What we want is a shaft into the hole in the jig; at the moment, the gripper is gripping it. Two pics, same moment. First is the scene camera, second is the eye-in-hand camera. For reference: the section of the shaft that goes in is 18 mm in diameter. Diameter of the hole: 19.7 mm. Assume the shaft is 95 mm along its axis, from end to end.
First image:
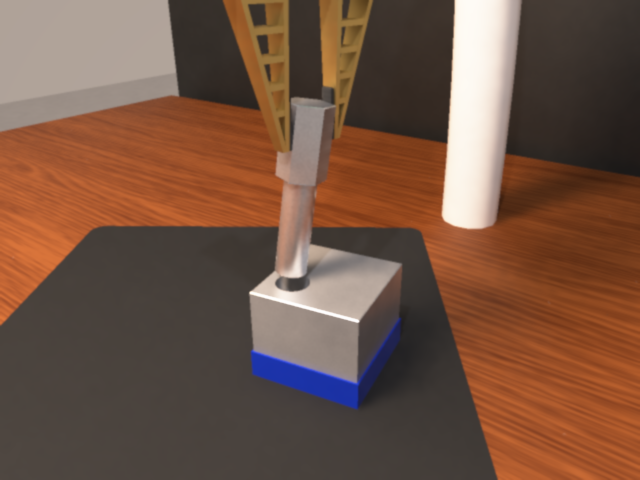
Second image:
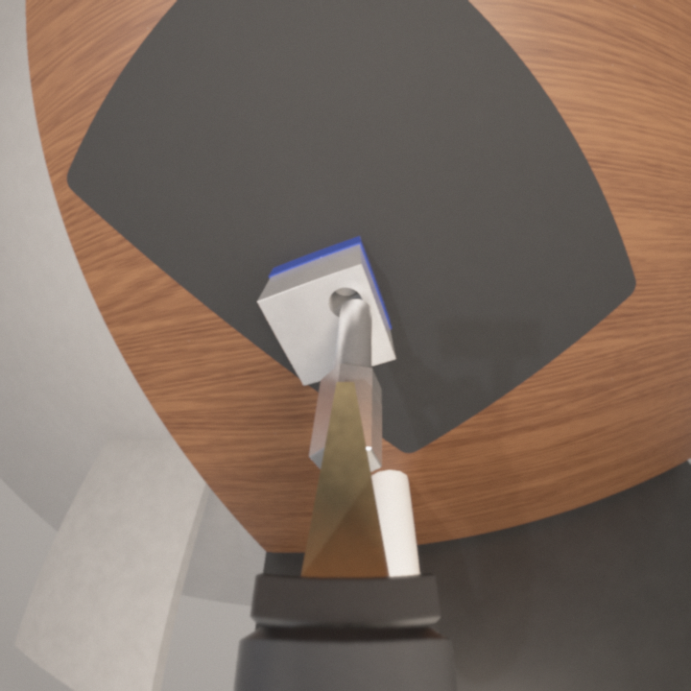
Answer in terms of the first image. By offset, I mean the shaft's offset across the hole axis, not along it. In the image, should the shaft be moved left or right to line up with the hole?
Right
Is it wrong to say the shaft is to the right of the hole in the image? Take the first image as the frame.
Yes
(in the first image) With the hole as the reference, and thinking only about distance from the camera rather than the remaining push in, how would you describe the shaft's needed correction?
Closer to the camera
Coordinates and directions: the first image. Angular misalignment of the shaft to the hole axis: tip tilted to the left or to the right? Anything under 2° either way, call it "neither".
left
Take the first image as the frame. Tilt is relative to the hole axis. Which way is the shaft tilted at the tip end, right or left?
Left
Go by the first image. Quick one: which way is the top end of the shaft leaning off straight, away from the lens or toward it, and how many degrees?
Away from the lens, 2°
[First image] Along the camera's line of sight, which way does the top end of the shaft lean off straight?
Away from the camera
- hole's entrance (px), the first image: (292, 282)
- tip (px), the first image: (290, 271)
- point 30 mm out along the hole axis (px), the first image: (290, 234)
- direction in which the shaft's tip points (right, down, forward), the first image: [-0.12, 0.91, 0.39]
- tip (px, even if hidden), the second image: (356, 311)
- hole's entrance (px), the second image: (345, 303)
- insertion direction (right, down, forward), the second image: [0.01, -0.55, 0.84]
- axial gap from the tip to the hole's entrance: 3 mm
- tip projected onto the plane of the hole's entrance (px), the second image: (356, 309)
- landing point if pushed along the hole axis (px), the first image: (290, 276)
